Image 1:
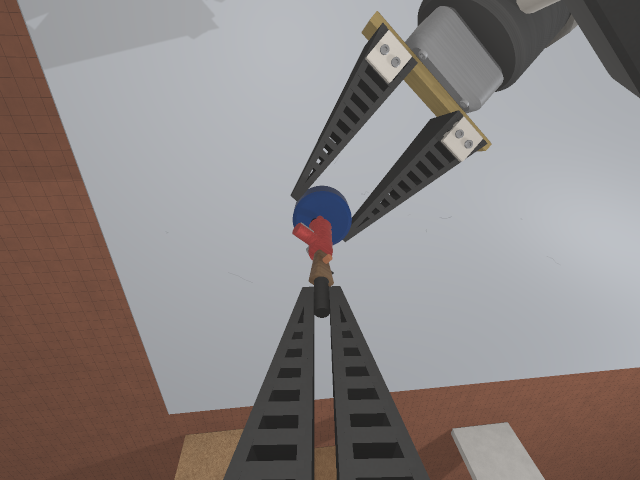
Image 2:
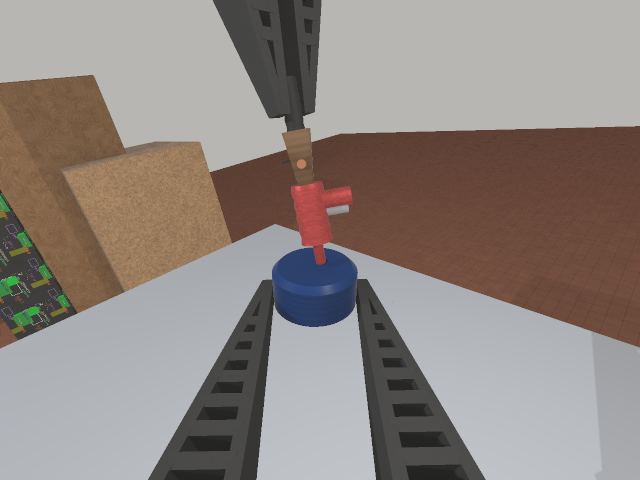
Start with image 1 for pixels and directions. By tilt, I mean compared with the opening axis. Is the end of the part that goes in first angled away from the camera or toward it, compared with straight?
toward

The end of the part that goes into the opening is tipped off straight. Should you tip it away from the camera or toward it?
away

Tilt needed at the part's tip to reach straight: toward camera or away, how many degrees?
Away, 15.3°

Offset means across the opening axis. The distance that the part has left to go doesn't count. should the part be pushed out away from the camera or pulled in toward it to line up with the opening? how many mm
pushed out away from the camera, 2.4 mm

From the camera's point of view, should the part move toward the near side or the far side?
Toward the far side.

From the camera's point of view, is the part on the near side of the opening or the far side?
The near side.

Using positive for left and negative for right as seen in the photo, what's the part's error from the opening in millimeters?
-2.7 mm

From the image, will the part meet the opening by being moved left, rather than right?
Yes
